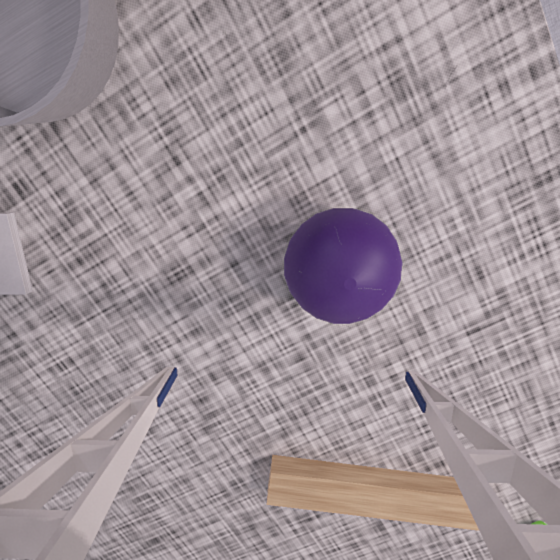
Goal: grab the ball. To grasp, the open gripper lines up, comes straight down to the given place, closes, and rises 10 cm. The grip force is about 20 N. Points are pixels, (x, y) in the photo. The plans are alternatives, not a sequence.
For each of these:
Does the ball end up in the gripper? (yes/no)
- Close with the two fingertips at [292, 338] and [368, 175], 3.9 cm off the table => yes
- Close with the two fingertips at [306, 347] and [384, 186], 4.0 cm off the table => yes
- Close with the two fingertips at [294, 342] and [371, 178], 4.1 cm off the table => yes
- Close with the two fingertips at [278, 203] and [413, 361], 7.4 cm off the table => no
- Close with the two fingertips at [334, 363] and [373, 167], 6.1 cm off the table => no
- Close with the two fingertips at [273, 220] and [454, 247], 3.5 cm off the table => no
